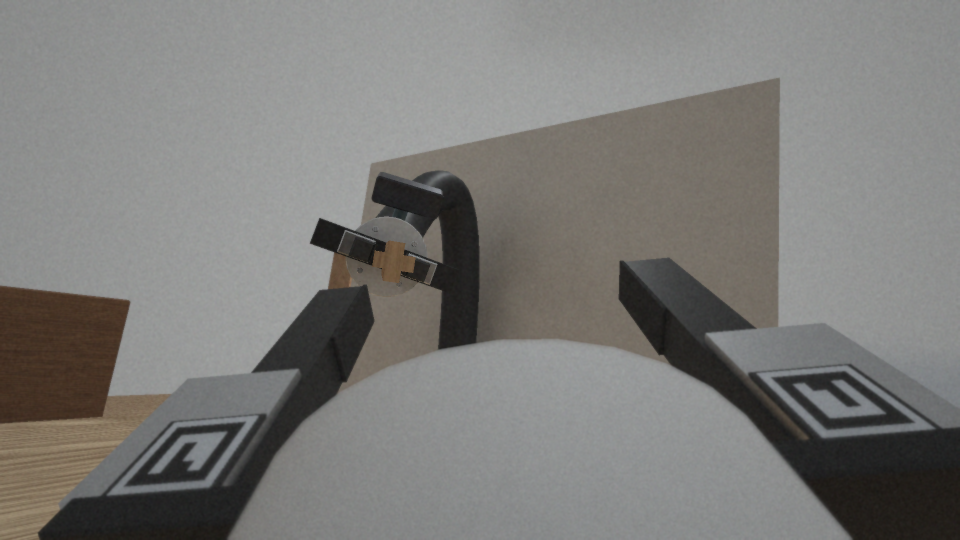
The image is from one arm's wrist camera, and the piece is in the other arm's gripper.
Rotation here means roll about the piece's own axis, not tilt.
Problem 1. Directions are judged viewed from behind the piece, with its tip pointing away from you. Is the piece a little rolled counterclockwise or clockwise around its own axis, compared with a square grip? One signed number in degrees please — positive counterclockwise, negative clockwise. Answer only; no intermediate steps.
-11
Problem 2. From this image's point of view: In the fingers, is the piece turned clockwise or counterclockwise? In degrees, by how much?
11° counterclockwise
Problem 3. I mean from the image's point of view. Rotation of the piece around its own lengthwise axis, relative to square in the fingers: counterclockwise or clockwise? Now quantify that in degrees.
11° counterclockwise
